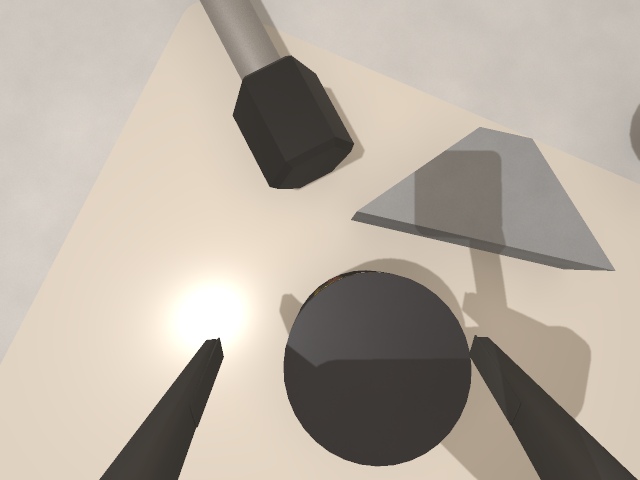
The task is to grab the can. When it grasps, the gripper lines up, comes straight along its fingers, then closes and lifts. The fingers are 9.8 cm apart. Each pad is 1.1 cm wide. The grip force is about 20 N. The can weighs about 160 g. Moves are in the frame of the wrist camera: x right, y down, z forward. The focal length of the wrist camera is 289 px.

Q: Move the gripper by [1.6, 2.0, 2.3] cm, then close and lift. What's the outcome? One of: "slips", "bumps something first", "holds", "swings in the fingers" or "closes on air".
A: holds

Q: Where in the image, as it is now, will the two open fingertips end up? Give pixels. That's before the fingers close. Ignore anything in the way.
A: [271, 371] and [479, 370]
